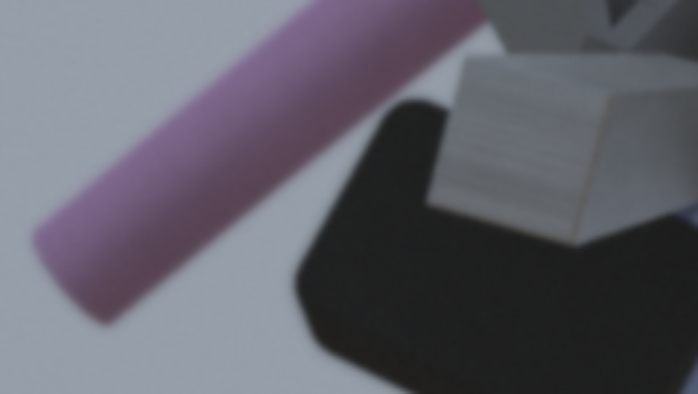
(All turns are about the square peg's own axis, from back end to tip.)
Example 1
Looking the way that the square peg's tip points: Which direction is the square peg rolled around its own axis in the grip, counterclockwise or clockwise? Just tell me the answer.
clockwise

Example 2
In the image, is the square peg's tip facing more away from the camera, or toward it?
toward
